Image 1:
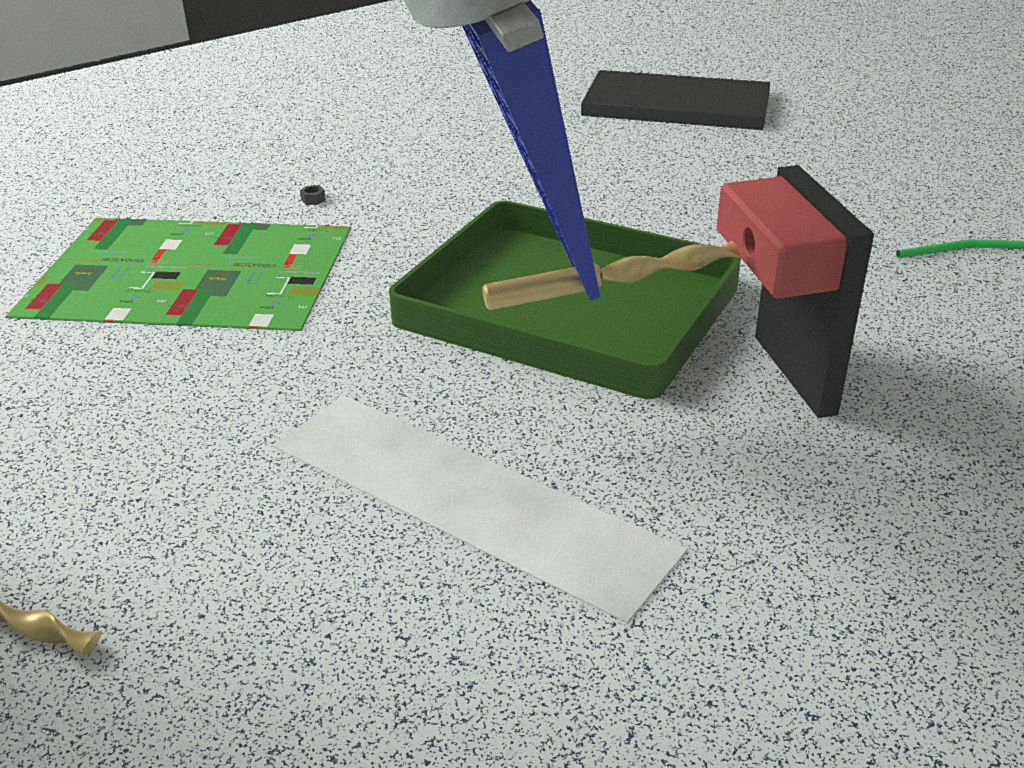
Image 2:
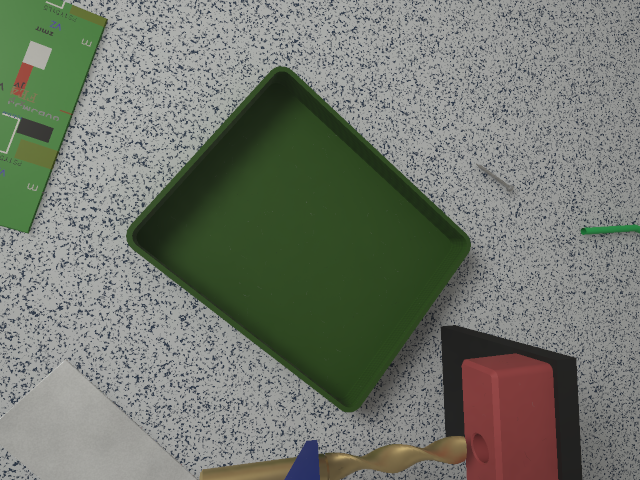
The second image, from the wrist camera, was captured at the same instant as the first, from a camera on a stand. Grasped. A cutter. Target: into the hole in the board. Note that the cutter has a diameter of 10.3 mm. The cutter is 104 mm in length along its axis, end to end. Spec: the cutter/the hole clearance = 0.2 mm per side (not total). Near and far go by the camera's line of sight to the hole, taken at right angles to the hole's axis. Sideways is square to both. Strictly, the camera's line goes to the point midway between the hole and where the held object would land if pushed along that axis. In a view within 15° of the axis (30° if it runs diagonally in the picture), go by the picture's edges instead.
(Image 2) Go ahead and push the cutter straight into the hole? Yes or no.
No. Tilt the cutter's tail end 3° nearer to the camera, pivoting on its leading end. Shift the cutter 1.0 mm toward the bottom of the picture and 2.3 mm nearer to the camera. Then slide it straight in.
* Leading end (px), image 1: (735, 249)
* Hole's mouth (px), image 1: (748, 242)
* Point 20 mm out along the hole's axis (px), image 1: (702, 248)
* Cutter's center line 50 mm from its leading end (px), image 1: (617, 272)
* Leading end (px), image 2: (463, 448)
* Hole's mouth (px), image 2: (479, 448)
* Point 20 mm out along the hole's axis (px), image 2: (435, 456)
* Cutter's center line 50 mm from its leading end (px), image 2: (345, 465)
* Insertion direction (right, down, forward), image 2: [0.96, -0.03, 0.27]
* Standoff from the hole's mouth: 5.7 mm
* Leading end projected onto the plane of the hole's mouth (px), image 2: (475, 446)
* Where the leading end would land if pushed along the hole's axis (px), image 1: (748, 247)
